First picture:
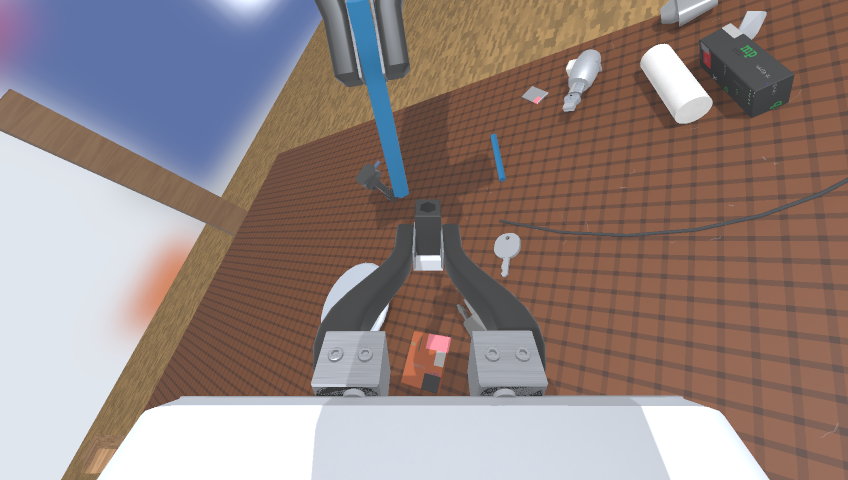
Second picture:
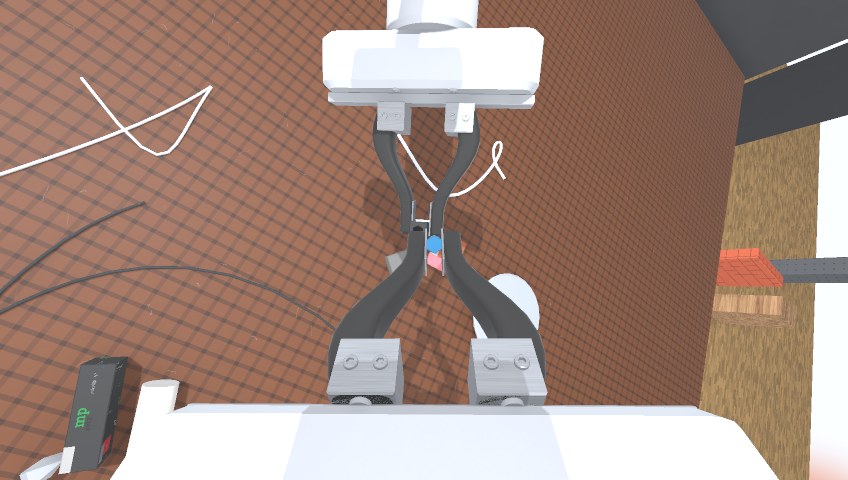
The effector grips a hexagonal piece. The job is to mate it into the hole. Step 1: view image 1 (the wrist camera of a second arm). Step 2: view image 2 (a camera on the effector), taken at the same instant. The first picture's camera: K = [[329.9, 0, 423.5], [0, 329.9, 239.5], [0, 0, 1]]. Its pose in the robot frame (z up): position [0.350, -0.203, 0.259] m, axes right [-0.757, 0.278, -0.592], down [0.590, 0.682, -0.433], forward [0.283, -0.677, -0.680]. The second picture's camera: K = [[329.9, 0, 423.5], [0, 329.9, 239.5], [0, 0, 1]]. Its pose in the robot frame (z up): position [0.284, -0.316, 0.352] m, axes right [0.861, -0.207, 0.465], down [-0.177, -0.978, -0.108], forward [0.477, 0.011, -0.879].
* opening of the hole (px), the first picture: (427, 207)
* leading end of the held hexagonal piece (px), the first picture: (401, 193)
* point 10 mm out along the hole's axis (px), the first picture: (427, 187)
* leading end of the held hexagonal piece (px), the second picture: (434, 240)
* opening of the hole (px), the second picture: (417, 231)
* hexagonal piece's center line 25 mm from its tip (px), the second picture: (434, 241)
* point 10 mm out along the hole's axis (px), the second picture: (414, 231)
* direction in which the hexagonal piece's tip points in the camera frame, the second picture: [0.03, -0.02, 1.00]
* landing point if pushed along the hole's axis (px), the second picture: (435, 240)
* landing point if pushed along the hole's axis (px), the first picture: (402, 200)
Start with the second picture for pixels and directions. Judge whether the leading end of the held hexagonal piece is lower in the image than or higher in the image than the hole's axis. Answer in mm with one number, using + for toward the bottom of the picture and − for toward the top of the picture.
6
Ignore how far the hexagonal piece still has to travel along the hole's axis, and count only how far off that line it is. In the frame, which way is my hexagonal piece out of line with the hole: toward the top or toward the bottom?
bottom
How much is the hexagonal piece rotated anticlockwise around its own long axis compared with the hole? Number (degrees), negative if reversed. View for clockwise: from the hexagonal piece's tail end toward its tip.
7.2
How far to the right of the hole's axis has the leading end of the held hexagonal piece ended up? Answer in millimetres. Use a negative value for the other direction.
11
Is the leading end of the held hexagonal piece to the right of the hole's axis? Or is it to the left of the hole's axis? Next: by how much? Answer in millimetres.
right, 11 mm
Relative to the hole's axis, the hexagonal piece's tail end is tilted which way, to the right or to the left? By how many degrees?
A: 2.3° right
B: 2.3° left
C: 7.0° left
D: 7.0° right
D
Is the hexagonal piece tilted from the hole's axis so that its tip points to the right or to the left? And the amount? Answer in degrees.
left, 7.0°
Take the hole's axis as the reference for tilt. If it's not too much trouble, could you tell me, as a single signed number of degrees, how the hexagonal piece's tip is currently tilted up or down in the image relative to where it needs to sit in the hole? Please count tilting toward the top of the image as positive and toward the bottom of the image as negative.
-1.5°
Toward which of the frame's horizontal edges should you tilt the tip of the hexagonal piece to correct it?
Toward the top edge
